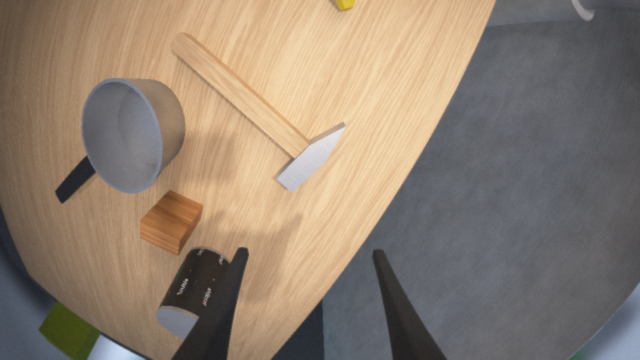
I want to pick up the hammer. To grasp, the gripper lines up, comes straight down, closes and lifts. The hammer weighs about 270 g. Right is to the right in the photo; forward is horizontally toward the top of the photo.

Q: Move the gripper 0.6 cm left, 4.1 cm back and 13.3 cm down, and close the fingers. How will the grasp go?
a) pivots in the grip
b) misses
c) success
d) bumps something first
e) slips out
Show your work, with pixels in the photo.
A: Open fingertips: (276, 196) and (337, 197)
Their height above the table: 1.1 cm
Way in: clear.
Between the pads: nothing. They close 0.7 cm to the side of it.
Answer: b
